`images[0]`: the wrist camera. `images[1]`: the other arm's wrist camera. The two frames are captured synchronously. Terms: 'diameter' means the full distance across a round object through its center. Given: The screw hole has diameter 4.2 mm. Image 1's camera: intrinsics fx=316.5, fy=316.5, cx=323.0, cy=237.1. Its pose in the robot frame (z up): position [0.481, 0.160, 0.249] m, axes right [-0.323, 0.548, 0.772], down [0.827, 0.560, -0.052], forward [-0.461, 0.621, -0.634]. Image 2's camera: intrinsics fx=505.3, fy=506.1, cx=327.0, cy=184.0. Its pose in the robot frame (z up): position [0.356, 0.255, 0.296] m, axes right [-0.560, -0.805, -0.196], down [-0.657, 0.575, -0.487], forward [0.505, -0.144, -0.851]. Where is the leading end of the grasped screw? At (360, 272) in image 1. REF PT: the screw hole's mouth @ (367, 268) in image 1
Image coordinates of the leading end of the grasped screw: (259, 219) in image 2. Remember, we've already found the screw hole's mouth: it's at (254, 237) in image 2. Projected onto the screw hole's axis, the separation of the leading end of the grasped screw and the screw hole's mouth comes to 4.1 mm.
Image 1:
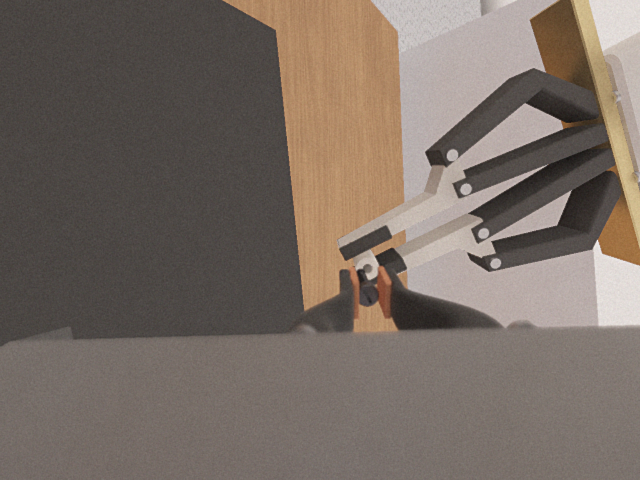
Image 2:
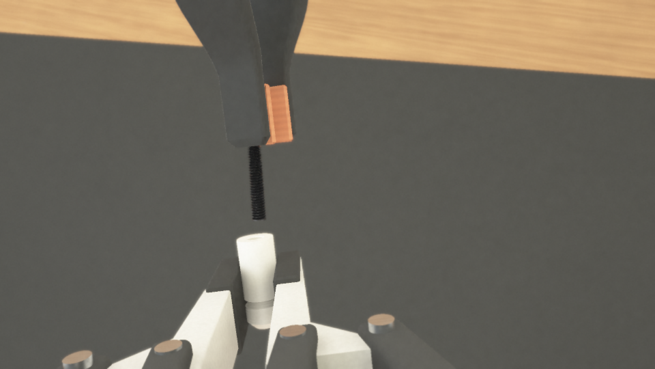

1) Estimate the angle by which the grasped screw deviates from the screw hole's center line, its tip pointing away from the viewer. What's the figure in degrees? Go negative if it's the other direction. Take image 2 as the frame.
1
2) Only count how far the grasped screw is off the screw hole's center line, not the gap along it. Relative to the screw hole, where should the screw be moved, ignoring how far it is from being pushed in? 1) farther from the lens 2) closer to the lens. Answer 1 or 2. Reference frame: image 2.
2
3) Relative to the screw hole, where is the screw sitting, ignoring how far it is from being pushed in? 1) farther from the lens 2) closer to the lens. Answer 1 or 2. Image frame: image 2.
1
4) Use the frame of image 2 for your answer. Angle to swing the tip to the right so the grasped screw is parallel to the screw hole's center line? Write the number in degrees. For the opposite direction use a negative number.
3
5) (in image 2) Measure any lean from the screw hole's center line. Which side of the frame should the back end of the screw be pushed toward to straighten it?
Left
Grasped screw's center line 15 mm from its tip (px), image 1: (364, 285)
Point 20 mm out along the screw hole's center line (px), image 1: (375, 288)
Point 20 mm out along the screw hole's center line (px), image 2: (245, 162)
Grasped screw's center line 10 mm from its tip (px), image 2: (256, 183)
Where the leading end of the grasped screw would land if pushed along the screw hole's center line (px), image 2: (261, 234)
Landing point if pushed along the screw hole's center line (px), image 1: (359, 269)
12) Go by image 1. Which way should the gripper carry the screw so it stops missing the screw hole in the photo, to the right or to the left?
It should carry it to the right.
